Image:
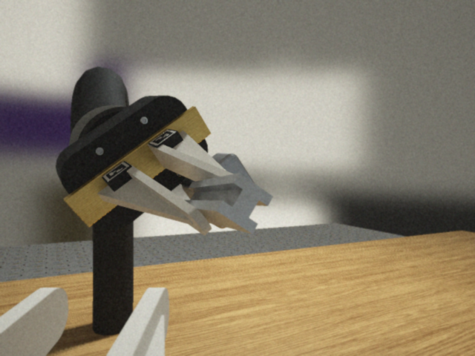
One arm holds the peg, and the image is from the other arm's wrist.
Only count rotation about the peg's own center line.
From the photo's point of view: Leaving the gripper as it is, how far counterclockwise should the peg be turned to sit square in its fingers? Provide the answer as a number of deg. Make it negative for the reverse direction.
-19
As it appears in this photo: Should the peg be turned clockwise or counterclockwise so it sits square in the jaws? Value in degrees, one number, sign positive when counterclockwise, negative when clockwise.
-19
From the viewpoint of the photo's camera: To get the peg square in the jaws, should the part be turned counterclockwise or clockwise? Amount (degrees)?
Clockwise, 19°
